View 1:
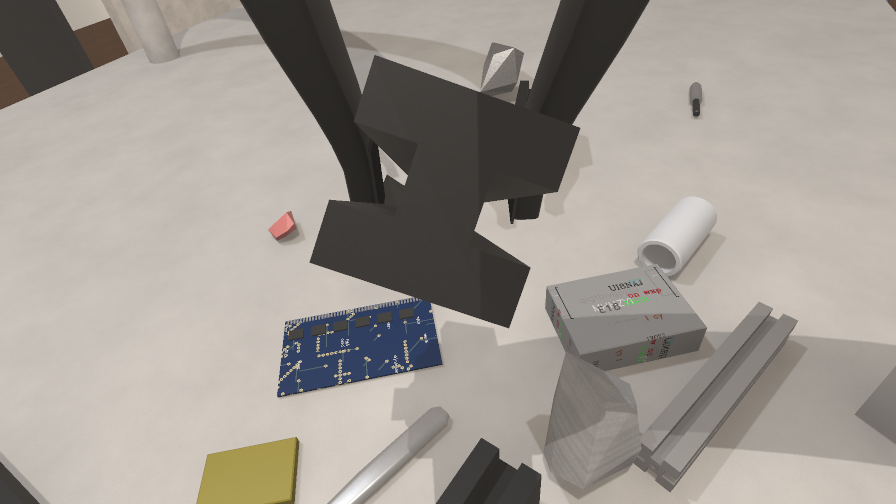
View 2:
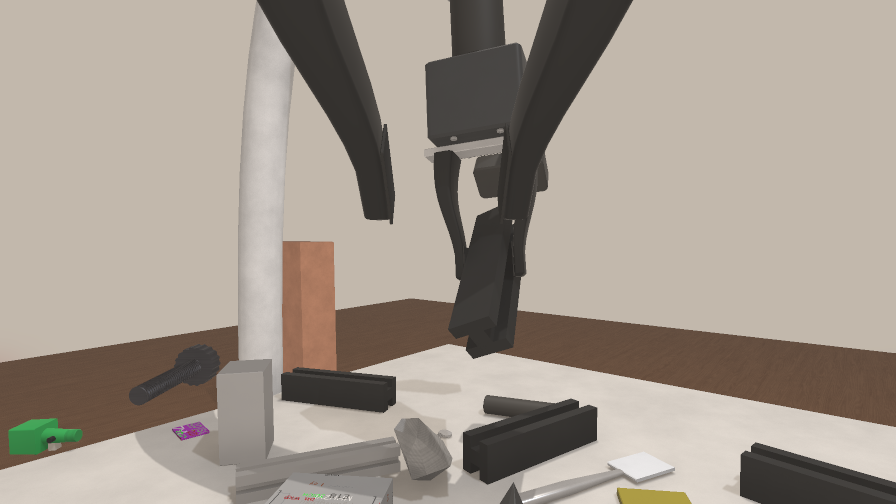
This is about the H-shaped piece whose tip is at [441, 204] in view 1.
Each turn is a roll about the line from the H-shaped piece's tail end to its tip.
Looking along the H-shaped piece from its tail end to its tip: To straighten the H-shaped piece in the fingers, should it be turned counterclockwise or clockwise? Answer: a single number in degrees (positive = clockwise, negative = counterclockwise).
-19

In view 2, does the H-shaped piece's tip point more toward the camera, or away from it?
toward
